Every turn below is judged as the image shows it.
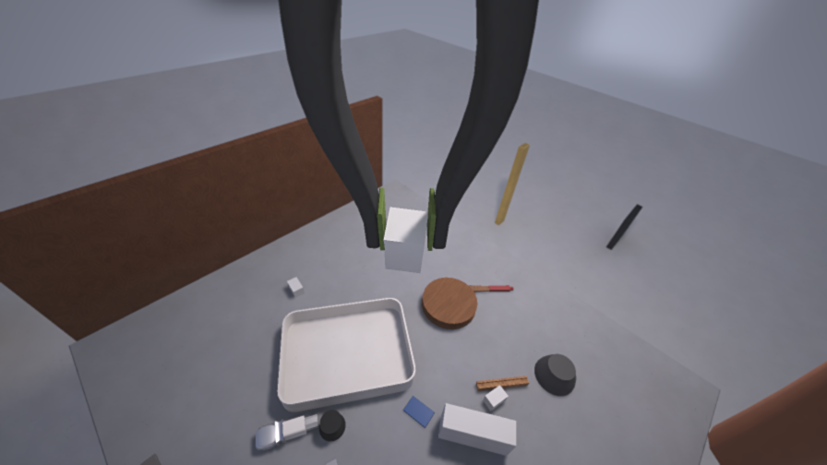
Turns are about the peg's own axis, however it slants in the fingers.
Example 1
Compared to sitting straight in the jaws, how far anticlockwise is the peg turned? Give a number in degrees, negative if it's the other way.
-7
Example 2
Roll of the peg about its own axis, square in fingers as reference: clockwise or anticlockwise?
Clockwise
